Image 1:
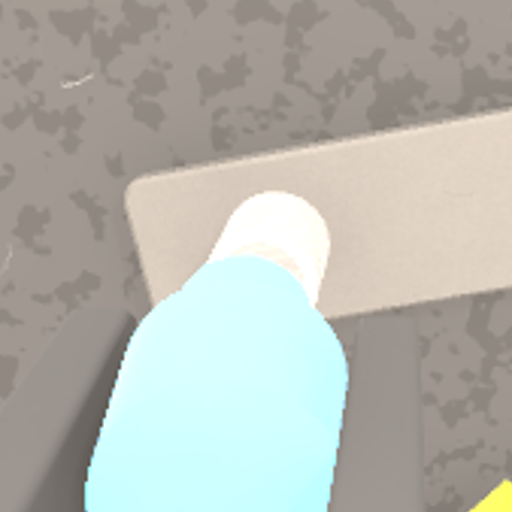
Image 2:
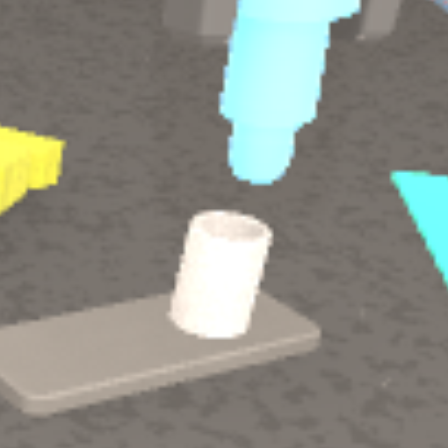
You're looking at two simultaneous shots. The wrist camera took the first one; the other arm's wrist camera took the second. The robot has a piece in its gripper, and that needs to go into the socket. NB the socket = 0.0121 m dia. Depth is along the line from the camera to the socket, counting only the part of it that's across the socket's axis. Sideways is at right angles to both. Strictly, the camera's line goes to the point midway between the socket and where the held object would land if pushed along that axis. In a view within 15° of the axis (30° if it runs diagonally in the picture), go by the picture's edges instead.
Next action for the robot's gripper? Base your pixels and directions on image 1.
Tilt the piece's rear end 5.1° to the left, pivoting on its tip. Move the piece 0.1 cm to the right and 0.4 cm away from the viewer. Then push it straight in.
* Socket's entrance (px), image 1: (260, 285)
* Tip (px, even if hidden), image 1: (248, 287)
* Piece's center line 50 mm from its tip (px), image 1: (225, 465)
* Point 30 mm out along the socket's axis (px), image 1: (228, 366)
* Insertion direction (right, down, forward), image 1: [0.00, -0.35, 0.94]
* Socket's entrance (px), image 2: (231, 226)
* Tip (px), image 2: (256, 173)
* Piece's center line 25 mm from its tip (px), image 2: (279, 35)
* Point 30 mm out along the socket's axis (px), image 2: (270, 69)
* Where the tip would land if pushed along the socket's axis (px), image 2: (241, 234)
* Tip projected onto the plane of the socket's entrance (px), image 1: (260, 259)

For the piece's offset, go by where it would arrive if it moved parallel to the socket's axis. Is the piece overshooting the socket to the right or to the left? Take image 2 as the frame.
right
